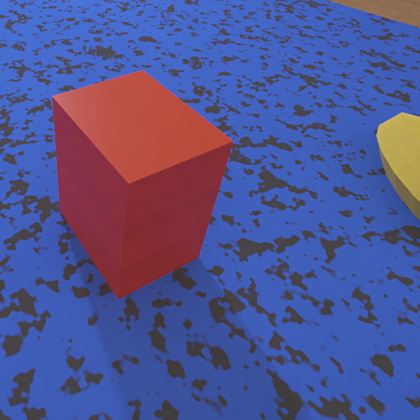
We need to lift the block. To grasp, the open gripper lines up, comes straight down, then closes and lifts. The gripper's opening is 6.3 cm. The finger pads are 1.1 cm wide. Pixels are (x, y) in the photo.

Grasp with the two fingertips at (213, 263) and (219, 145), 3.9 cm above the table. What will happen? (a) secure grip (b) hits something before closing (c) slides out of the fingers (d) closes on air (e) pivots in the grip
c
